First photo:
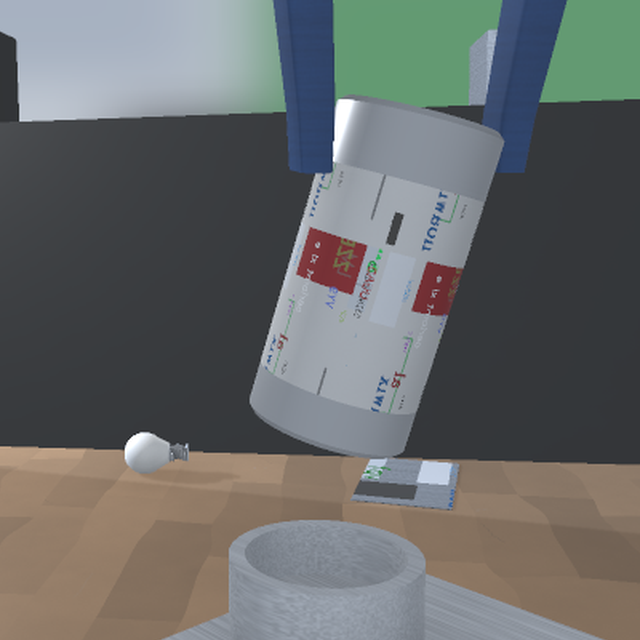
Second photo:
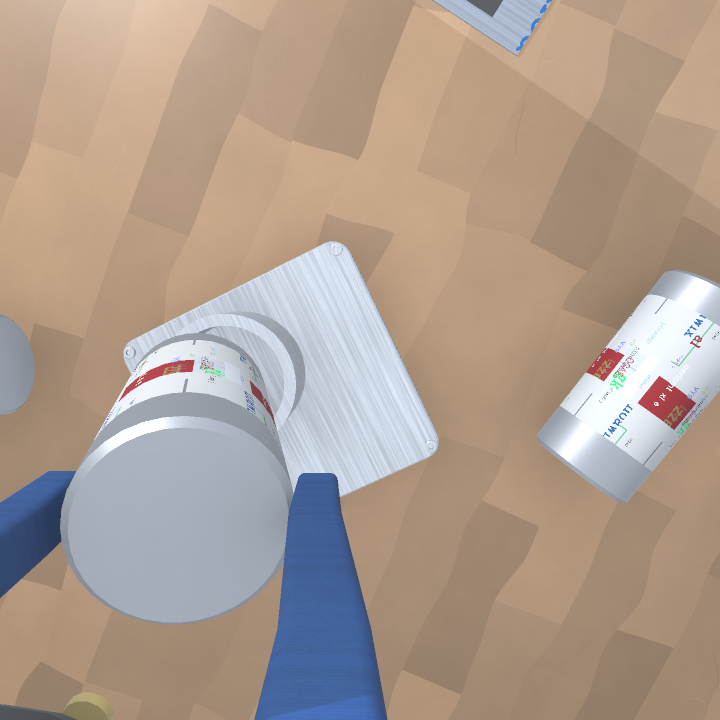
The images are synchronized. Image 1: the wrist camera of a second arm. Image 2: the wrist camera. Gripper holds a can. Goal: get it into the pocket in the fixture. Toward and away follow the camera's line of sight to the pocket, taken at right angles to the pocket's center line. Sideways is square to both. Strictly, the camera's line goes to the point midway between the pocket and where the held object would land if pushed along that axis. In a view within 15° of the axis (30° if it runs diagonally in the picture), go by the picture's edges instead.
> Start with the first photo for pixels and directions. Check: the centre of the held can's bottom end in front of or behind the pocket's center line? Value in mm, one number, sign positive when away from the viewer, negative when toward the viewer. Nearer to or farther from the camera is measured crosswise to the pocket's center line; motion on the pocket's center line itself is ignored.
1.1
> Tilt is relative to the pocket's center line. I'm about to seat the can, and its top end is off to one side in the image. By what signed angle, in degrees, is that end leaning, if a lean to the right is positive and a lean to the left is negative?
17°
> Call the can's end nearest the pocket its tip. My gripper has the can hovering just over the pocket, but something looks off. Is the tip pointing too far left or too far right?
Too far left.
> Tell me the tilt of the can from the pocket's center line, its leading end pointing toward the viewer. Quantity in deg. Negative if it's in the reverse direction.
0
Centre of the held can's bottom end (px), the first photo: (324, 428)
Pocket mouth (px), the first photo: (325, 554)
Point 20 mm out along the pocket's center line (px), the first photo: (325, 496)
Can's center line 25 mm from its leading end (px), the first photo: (346, 357)
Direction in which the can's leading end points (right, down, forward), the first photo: [-0.26, 0.95, 0.17]
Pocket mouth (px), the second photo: (226, 383)
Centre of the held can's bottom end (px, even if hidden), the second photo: (198, 397)
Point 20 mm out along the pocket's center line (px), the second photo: (214, 390)
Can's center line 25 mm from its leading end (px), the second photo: (196, 417)
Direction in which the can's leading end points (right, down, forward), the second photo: [-0.21, -0.23, 0.95]
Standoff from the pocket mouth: 43.0 mm
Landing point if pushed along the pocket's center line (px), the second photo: (227, 381)
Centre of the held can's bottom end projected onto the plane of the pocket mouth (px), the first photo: (324, 552)
